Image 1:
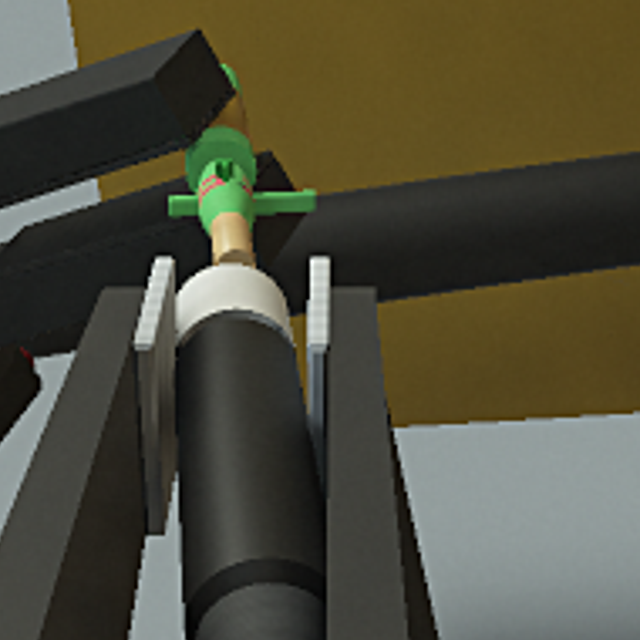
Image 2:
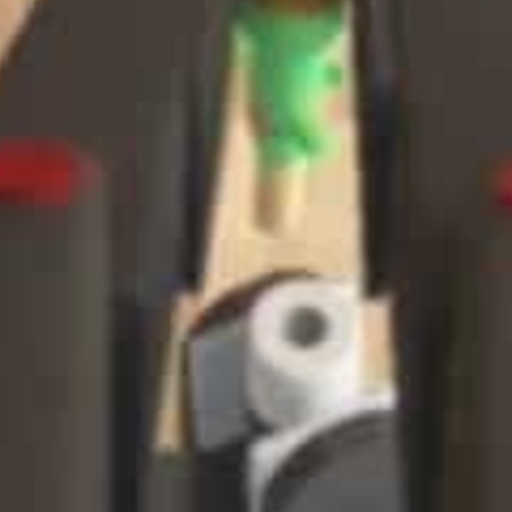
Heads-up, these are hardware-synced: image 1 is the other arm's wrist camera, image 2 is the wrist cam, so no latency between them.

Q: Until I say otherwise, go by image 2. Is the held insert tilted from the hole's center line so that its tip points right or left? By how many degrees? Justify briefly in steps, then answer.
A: Tip at [274, 217]
20 mm back along its center line: [288, 53]
If it were straight, that would be at [281, 53]
The difference has a component of 6.6 px right
At about 14.27 px/mm, that's 6.6 / 14.27 = 0.5 mm
Its back end leans asin(0.5 / 20) = 1° that way, so its tip points left
So: Left, 1°
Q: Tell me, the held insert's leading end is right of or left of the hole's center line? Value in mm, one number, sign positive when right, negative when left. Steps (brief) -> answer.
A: Tip at [274, 217], hole at [304, 326]
Gap along the axis ≈ 15.7 mm
Pushed straight in, it lands at [270, 327]
Its miss has a component of 34.3 px left
Scale that way ≈ 12.13 px/mm
Offset = 34.3 / 12.13 = 2.8 mm
So: -2.8
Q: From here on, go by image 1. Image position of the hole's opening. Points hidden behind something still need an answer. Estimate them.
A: [229, 315]
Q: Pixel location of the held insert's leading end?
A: [235, 267]
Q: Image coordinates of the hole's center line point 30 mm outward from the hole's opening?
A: [215, 186]
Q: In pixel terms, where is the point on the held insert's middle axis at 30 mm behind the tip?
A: [218, 153]
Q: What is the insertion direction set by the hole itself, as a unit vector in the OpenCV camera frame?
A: [0.11, 0.40, -0.91]
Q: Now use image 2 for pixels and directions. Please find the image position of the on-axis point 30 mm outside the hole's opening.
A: [318, 102]
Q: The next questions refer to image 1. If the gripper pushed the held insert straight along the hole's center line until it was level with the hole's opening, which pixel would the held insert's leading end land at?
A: [244, 343]
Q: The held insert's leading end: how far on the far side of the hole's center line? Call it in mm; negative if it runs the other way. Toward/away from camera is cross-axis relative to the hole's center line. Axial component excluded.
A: 2.7
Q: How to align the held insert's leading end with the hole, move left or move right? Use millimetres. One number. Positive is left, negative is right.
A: 1.0
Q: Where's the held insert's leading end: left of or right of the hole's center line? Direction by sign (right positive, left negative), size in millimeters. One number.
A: 1.0
